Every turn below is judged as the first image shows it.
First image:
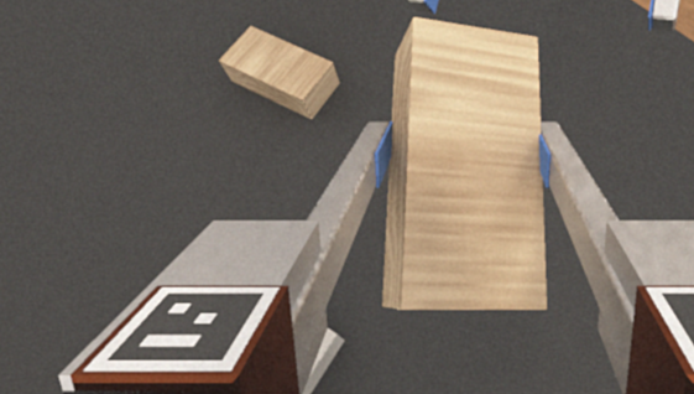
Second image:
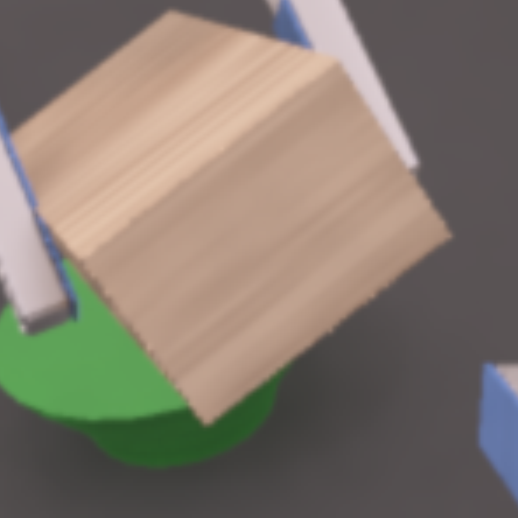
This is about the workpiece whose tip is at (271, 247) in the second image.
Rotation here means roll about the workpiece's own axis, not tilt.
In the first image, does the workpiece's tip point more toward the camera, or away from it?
Away
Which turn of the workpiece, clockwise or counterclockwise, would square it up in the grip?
Counterclockwise
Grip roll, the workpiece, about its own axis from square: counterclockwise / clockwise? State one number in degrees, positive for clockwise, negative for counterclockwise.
18
